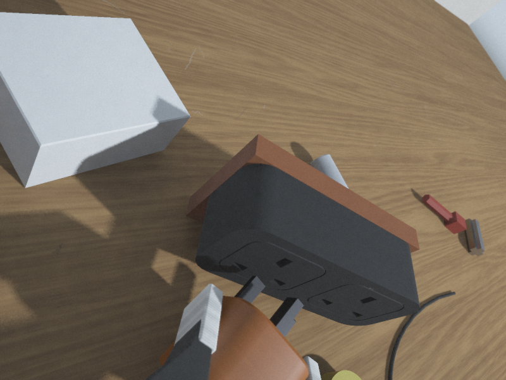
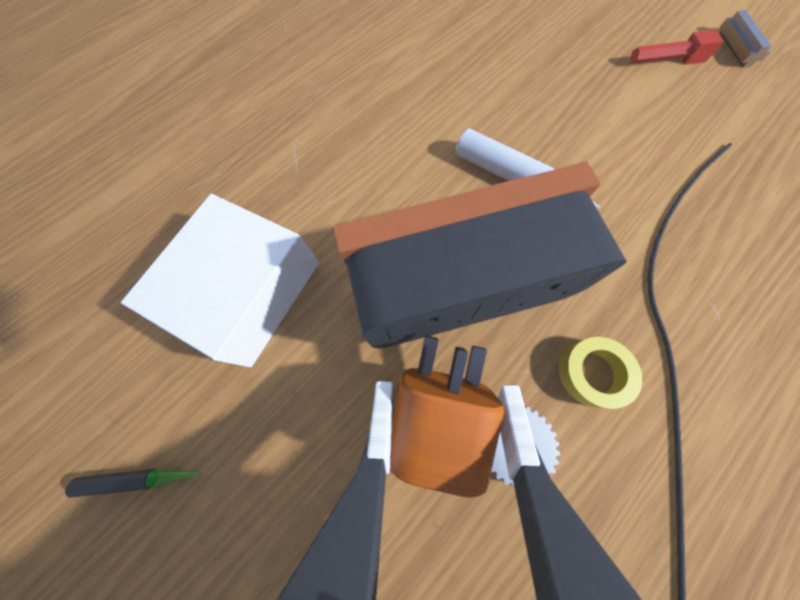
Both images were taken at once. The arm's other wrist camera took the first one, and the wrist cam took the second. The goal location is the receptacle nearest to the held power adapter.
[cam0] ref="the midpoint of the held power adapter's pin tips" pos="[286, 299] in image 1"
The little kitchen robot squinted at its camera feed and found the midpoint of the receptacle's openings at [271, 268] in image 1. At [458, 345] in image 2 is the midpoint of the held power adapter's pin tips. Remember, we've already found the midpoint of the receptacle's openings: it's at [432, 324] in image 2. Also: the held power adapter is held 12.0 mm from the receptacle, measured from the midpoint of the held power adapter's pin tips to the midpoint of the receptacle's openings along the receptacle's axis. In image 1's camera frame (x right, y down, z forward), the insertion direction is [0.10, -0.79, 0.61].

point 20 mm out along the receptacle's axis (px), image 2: [446, 369]
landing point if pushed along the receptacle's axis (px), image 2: [450, 319]
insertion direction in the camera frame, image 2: [-0.26, -0.91, 0.32]
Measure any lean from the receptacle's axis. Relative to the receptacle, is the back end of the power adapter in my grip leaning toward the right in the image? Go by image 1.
No
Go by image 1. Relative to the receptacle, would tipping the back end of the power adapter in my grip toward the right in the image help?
Yes
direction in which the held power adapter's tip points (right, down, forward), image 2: [0.21, -0.98, -0.02]
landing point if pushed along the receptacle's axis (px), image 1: [287, 273]
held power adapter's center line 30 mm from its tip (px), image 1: [240, 357]
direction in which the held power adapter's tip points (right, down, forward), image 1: [0.64, -0.61, 0.47]
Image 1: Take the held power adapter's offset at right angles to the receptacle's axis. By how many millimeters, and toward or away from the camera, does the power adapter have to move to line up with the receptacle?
3.6 mm toward the camera.
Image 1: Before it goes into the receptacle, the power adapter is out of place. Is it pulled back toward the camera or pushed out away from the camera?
Pushed out
